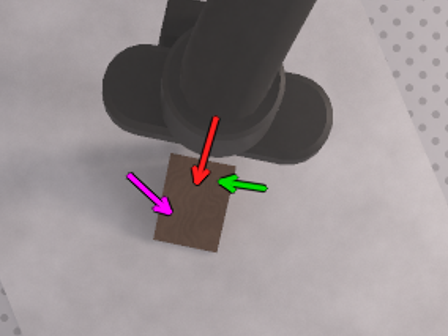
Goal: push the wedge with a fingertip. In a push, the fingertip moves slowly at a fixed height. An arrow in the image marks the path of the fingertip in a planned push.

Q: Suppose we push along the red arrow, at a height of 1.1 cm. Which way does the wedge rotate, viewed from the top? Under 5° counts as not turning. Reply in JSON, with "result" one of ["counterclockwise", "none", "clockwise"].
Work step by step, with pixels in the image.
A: The push goes from [215, 118] to [197, 181].
In the image, it goes mostly down.
The center of mass is at [196, 193].
The push's line passes through the center of mass.
Pushing down, through the center of mass, slides it with almost no turn.
Answer: {"result": "none"}
